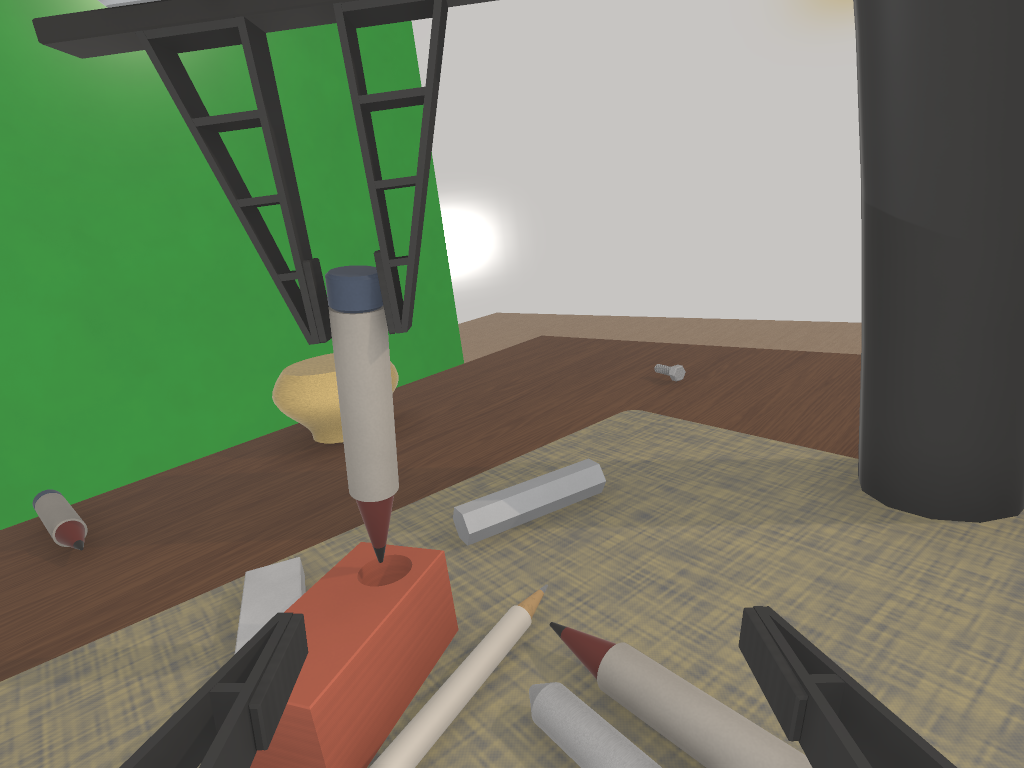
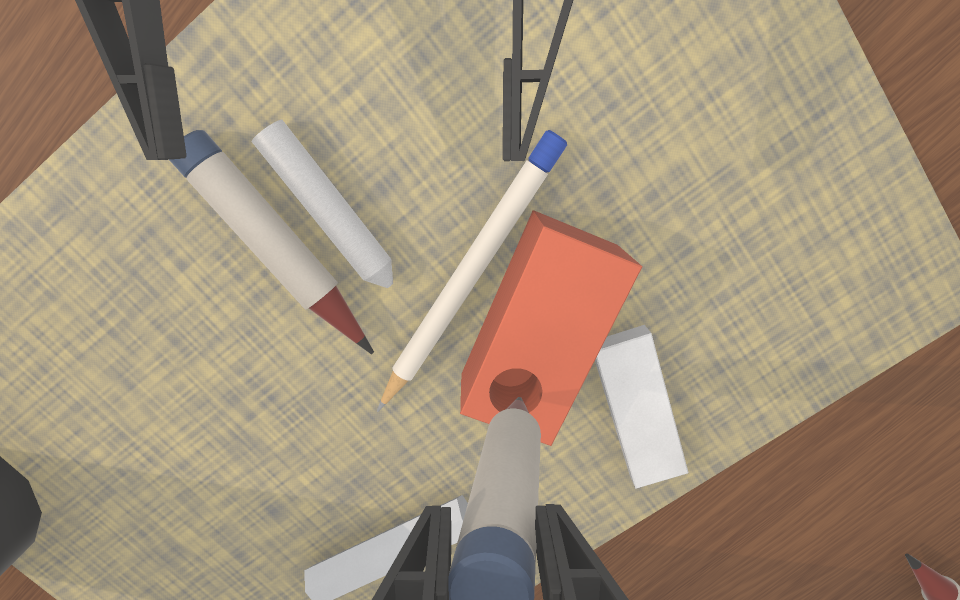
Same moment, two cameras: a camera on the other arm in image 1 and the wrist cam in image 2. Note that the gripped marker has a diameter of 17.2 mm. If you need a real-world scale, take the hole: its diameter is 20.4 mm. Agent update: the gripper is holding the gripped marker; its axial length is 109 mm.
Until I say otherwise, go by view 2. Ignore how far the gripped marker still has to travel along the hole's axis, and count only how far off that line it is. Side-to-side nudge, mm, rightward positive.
-1.0 mm

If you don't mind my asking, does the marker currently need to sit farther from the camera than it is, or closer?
closer

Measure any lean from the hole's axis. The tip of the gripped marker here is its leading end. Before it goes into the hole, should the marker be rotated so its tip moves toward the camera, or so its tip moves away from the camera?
It should be rotated so its tip moves toward the camera.

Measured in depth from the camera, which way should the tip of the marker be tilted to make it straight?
Toward the camera

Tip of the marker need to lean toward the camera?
Yes

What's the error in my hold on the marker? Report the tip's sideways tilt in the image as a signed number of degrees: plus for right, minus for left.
7°

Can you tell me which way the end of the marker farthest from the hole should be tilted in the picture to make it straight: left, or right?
Right

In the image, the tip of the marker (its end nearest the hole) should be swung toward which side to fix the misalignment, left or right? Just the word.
left
